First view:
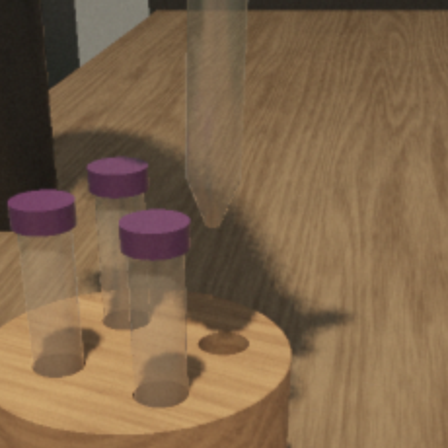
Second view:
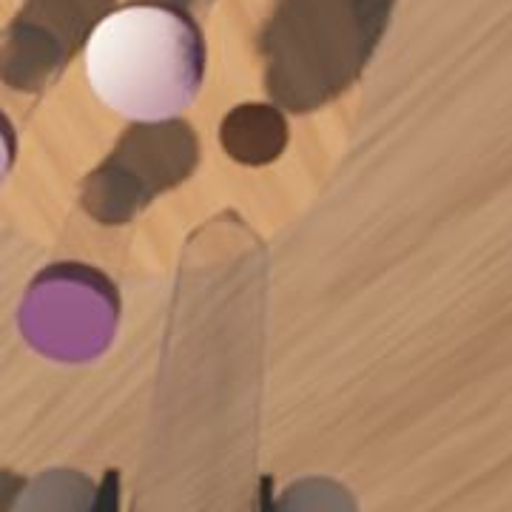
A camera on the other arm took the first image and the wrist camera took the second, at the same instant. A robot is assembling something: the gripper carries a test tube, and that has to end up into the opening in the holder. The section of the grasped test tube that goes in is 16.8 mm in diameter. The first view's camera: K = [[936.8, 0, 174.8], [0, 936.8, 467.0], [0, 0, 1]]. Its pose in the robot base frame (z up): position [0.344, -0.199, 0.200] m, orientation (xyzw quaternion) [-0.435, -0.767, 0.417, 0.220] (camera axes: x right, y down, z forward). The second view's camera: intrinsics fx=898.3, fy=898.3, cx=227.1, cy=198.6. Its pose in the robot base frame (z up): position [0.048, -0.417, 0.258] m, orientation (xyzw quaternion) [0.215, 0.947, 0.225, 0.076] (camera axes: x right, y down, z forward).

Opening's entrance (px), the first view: [223, 343]
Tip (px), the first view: [212, 225]
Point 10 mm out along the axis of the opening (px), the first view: [223, 316]
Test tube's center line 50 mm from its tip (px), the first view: [216, 58]
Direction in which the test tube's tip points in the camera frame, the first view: [0.01, 0.79, 0.62]
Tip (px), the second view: [229, 215]
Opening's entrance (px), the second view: [254, 134]
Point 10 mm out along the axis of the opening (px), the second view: [253, 151]
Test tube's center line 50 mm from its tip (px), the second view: [207, 390]
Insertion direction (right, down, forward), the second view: [0.05, -0.46, 0.89]
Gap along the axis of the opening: 42 mm
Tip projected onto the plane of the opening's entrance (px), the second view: [237, 132]
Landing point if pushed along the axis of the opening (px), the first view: [213, 346]
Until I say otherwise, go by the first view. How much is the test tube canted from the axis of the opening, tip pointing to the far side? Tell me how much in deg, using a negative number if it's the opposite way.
+4
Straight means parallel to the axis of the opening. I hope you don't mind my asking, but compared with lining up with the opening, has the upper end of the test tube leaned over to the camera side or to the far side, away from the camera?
Camera side
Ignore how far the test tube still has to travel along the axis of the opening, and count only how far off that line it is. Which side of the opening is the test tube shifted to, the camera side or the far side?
The camera side, 2 mm.
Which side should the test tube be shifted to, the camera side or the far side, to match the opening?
The far side, 2 mm.
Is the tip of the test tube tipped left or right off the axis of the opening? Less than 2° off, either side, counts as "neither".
neither
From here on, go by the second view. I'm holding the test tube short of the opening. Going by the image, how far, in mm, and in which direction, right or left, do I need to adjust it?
4 mm, right
